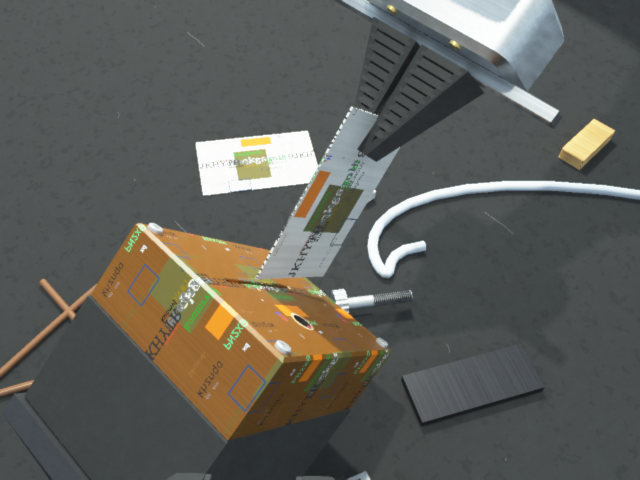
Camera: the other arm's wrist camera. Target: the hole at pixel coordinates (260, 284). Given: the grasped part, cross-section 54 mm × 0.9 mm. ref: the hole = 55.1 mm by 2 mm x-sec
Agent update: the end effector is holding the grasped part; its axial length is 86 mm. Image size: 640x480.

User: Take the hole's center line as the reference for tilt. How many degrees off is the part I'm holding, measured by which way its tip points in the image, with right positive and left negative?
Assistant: 4°
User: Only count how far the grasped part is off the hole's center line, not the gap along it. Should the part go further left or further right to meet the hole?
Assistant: left
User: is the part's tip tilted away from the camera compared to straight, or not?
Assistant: yes
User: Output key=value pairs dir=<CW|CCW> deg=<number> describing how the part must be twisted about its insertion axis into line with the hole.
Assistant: dir=CCW deg=3
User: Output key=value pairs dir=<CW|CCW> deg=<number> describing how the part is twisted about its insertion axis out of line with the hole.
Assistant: dir=CW deg=3
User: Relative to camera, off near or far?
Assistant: Far
